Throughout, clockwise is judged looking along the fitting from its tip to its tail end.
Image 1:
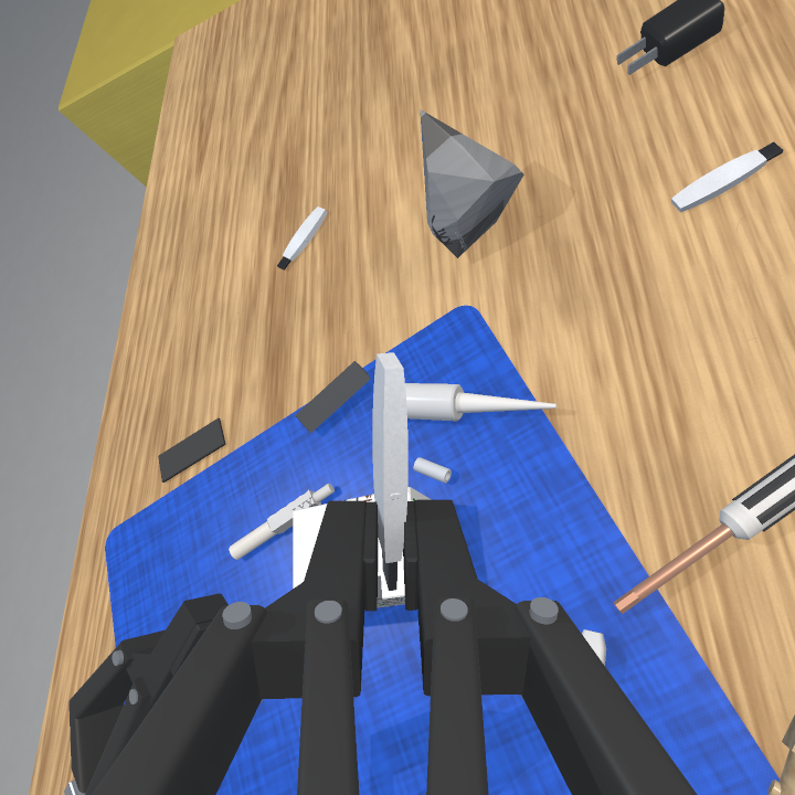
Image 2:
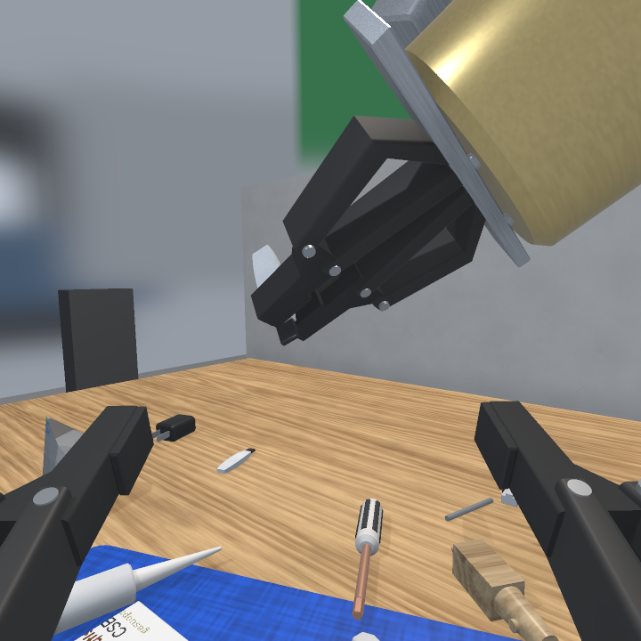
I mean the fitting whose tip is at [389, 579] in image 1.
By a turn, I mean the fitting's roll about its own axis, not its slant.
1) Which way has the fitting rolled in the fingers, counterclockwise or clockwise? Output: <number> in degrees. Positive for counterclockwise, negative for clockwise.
-11

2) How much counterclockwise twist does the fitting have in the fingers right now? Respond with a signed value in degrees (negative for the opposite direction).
-11
